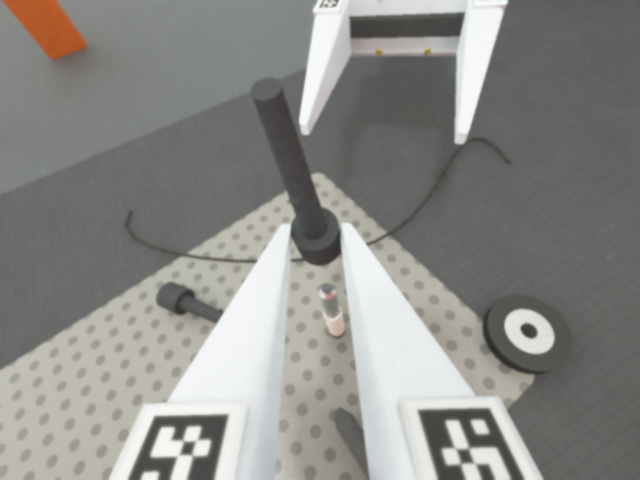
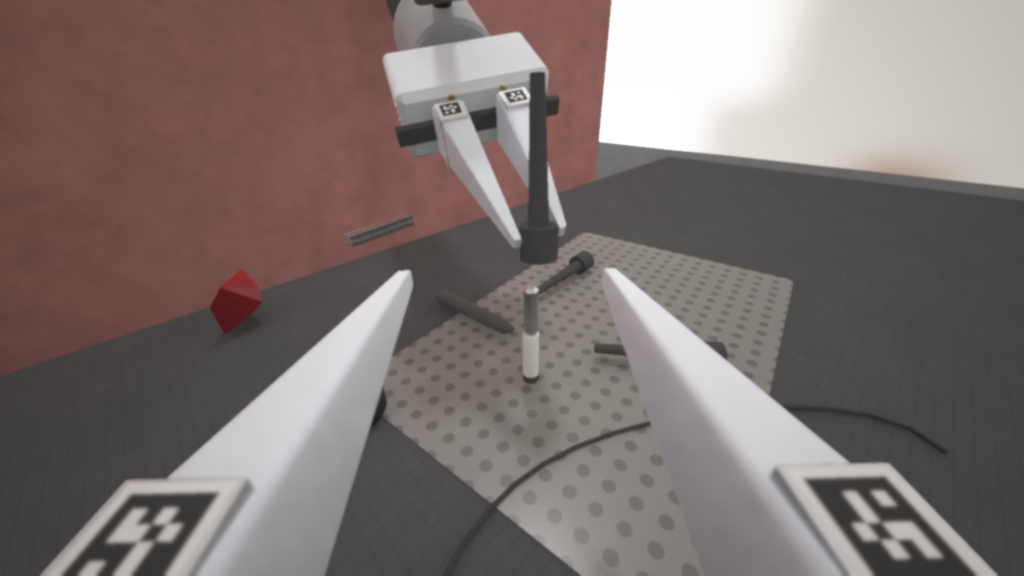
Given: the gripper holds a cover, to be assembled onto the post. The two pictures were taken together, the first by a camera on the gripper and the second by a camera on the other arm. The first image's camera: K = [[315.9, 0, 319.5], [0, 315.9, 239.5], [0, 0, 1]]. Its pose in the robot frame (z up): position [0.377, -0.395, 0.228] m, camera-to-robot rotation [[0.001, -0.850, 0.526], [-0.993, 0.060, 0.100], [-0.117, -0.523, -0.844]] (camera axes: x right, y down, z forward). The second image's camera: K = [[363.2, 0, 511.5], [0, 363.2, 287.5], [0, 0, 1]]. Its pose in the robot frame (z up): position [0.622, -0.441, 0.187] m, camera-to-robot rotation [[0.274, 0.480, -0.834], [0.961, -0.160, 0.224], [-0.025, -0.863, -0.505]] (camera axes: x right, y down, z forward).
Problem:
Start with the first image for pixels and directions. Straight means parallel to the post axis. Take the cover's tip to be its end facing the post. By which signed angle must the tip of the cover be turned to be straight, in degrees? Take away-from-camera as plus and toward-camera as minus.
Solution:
-6.8°

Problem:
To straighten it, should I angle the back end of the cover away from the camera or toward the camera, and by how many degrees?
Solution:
Away from the camera, 6.8 degrees

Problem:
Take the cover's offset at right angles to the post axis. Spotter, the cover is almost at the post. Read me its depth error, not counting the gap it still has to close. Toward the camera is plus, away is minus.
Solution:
-12.1 mm

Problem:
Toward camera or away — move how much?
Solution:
12.1 mm toward the camera.

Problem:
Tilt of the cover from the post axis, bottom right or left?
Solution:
right

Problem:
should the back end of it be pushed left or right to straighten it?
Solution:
right
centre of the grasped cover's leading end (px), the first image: [320, 245]
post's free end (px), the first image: [326, 289]
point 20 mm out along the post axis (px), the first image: [322, 272]
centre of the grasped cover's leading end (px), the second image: [538, 258]
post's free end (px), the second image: [530, 287]
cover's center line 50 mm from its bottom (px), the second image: [538, 161]
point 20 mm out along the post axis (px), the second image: [530, 257]
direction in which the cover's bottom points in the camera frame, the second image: [0.04, 0.92, 0.39]
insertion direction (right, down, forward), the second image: [0.03, 0.86, 0.50]
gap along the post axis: 24.5 mm
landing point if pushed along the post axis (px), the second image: [538, 296]
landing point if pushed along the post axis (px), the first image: [325, 268]

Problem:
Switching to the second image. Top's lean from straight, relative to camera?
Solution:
7.3° away from the camera.

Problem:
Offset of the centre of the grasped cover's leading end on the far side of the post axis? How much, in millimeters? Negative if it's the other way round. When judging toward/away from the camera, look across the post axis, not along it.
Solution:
-11.4
